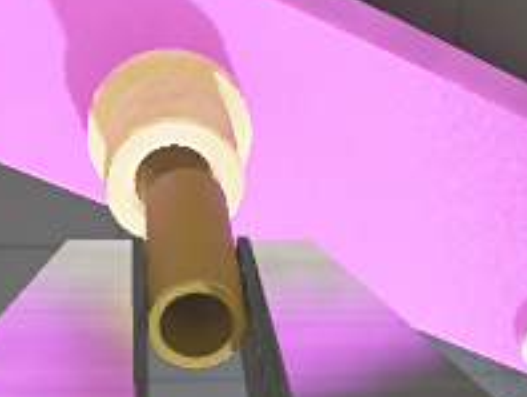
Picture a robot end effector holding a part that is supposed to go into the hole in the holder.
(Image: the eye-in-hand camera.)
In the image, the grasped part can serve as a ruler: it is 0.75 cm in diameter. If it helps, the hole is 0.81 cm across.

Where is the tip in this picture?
(186, 207)
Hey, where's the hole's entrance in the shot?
(174, 184)
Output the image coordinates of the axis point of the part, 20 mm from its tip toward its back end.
(195, 315)
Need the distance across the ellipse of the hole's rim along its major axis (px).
81 px
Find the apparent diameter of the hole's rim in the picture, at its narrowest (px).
73 px
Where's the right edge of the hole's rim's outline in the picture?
(214, 180)
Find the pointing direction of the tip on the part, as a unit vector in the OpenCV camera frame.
[0.01, -0.41, 0.91]
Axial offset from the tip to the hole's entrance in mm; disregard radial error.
11.5 mm
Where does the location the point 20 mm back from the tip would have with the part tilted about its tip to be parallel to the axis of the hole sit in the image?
(198, 322)
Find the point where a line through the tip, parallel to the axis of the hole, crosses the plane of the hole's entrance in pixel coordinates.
(180, 157)
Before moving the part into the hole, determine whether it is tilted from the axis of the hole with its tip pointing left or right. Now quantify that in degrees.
Right, 1°
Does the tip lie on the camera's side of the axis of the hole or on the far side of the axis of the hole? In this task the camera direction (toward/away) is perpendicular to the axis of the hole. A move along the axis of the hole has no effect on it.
Camera's side
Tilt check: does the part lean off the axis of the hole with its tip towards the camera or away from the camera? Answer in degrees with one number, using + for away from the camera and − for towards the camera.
+2
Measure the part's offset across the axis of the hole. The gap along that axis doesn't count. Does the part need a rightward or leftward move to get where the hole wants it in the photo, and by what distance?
Leftward, 0.9 mm
